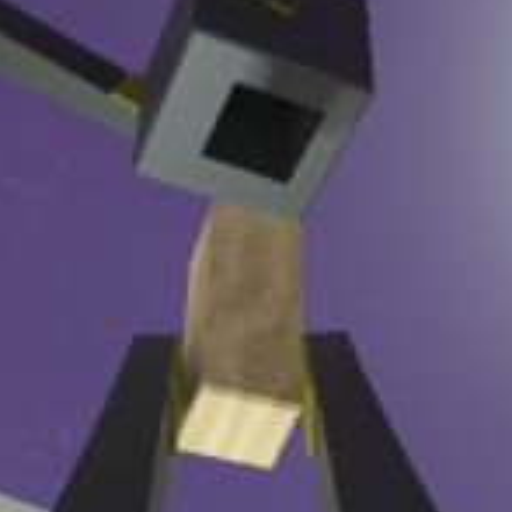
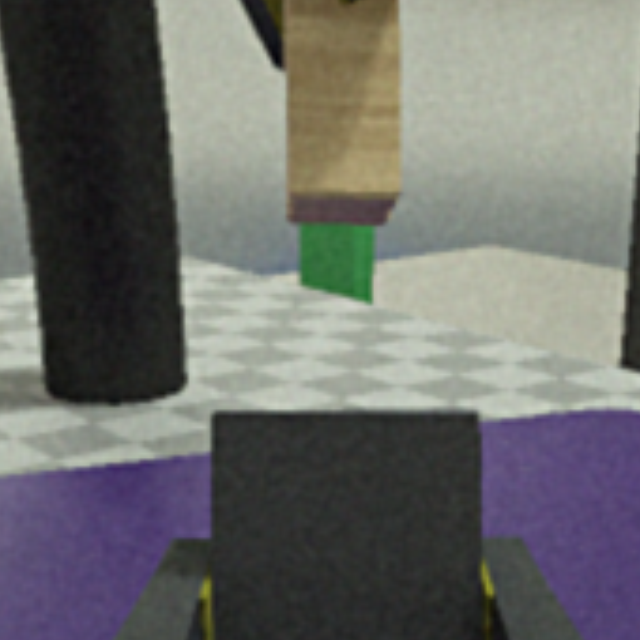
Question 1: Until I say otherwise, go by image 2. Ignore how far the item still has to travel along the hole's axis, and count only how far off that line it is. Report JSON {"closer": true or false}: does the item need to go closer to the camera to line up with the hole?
{"closer": false}
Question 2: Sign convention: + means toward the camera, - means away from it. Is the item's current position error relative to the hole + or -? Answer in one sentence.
The error is +.
